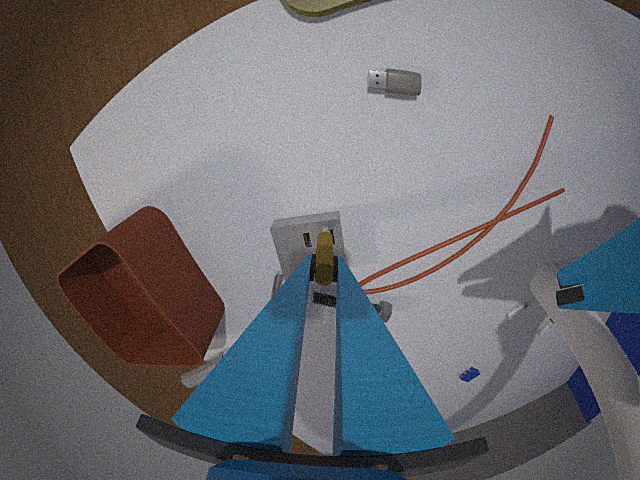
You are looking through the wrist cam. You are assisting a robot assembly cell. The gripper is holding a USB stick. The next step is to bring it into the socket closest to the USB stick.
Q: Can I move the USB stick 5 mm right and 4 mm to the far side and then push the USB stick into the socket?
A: Not yet. Twist the USB stick 12° counterclockwise, as seen from its rear end. Then make that move, and guide it straight in.
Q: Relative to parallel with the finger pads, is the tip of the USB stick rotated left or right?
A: left
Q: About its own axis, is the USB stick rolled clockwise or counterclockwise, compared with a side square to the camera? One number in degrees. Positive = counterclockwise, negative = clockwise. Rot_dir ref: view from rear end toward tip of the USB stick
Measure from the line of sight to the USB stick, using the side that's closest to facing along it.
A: -2
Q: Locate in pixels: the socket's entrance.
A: (330, 237)
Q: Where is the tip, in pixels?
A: (324, 233)
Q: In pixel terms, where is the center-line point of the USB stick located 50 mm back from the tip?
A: (324, 274)
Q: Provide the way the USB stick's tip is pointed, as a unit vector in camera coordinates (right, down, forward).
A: [0.02, -0.48, 0.88]
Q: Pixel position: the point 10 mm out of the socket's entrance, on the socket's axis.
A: (330, 244)
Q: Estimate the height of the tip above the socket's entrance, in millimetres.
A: 2 mm
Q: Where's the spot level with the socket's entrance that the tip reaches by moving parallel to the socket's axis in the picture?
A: (324, 232)
